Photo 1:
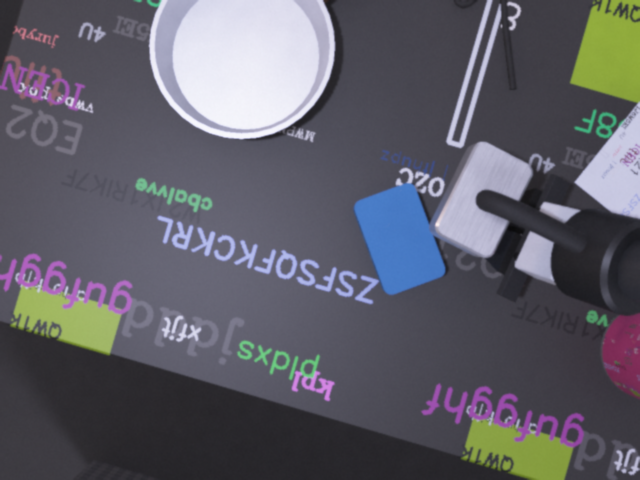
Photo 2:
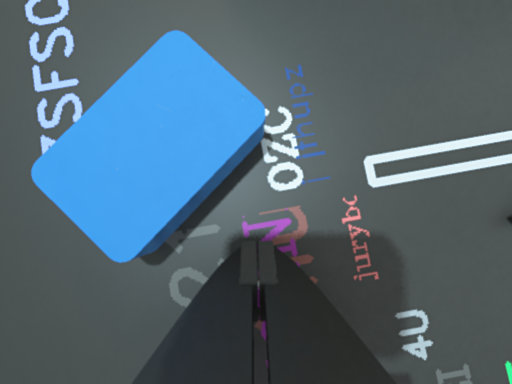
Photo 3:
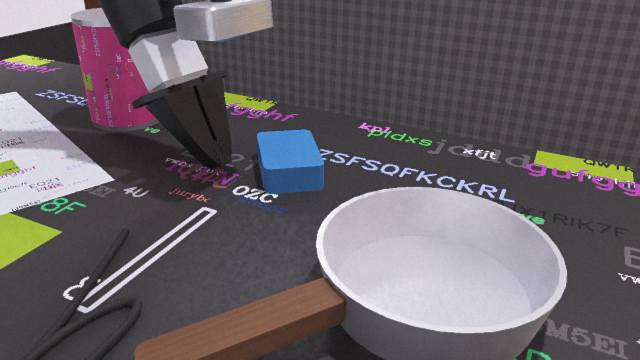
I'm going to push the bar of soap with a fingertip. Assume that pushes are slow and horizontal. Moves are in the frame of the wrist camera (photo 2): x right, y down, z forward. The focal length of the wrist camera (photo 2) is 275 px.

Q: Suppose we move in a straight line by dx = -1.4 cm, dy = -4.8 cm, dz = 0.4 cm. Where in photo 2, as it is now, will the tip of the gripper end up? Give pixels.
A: (224, 140)

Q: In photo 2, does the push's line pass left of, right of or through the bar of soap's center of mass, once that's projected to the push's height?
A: Right of it

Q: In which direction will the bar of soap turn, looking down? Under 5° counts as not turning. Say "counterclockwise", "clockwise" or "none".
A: counterclockwise
